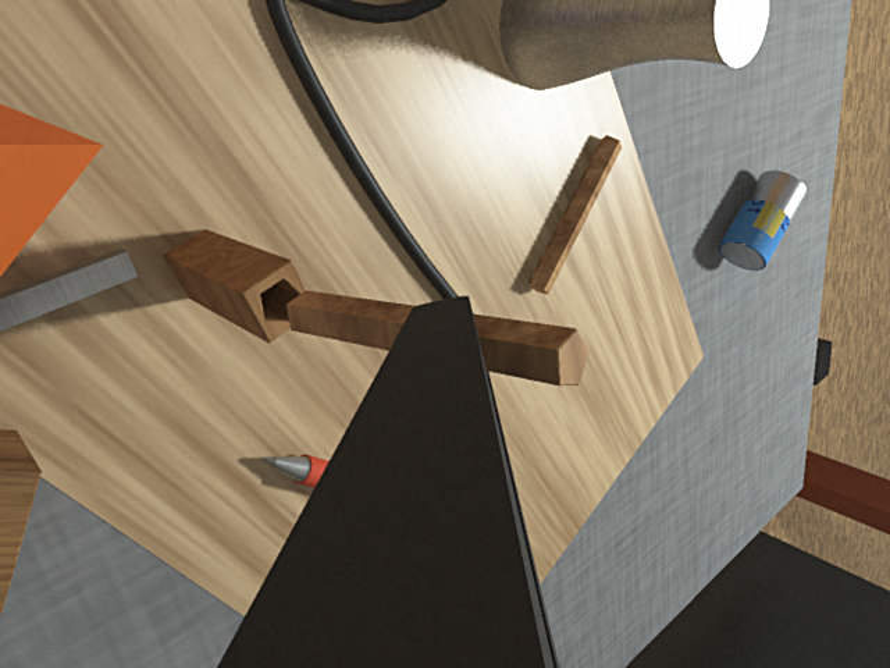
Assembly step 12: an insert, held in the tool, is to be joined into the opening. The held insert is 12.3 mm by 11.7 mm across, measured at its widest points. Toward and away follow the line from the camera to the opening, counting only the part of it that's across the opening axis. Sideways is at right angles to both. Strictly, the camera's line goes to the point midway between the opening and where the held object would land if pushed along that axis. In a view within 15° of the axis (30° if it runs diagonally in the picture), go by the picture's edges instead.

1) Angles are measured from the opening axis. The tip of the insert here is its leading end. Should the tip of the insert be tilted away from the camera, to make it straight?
Yes
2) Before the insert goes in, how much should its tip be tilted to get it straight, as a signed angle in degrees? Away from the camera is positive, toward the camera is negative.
+3°
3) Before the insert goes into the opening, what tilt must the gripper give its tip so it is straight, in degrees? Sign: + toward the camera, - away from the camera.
-3°
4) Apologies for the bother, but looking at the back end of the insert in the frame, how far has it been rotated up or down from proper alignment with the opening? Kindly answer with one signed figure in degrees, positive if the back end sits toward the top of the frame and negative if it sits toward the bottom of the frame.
+9°
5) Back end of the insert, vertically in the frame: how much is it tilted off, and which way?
9°, up
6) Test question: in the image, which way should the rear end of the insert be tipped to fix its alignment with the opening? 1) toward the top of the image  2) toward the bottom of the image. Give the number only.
2
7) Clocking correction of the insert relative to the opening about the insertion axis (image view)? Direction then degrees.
CCW 3 deg
